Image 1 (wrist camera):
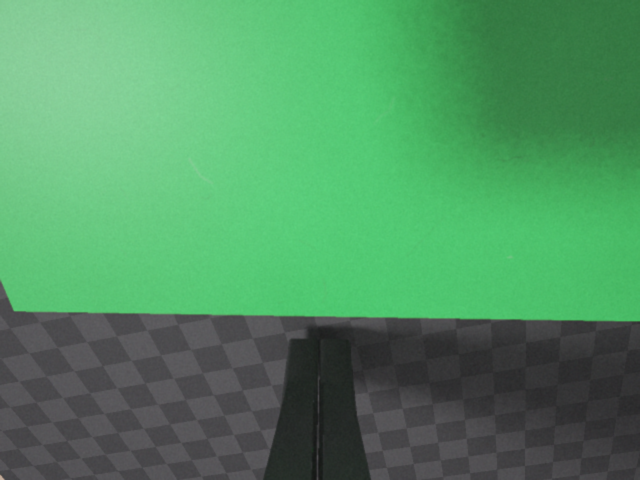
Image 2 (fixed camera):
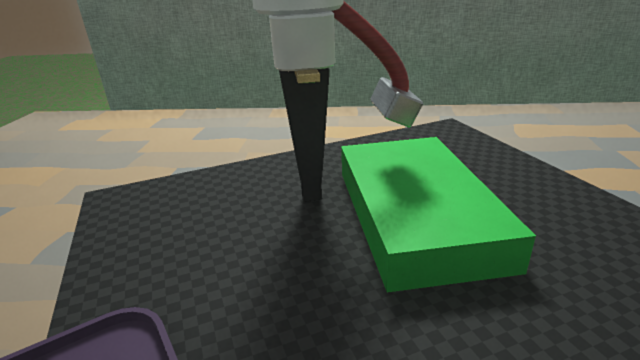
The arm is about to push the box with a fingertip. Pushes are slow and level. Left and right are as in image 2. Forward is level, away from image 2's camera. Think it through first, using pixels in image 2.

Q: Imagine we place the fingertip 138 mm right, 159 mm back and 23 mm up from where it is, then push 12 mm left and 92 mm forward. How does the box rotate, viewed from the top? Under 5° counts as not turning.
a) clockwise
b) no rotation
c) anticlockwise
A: Center of mass: [416, 198]
Path: [555, 298] to [476, 209]
Looking along the push, its line passes 31 mm right of the center of mass.
Pushing on the right turns it counterclockwise.
Answer: c
